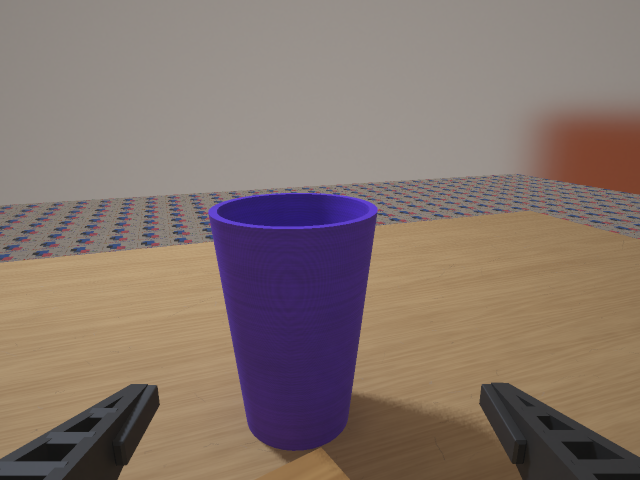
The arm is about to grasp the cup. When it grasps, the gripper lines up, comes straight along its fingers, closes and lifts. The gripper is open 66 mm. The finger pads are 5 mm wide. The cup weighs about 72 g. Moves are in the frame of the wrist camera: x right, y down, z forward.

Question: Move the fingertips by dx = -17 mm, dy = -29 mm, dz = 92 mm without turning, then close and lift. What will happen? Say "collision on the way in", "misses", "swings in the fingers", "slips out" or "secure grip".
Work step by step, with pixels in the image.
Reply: Open fingertips: (199, 246) and (357, 246)
Their height above the table: 96 mm
Way in: a finger hits the cup at (359, 245).
Answer: collision on the way in

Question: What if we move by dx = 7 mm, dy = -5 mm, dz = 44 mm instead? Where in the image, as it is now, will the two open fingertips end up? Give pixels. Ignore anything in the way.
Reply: (235, 326) and (450, 326)

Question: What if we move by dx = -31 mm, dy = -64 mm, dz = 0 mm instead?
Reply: (7, 81) and (328, 80)

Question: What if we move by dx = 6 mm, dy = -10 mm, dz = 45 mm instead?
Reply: (231, 309) and (443, 308)
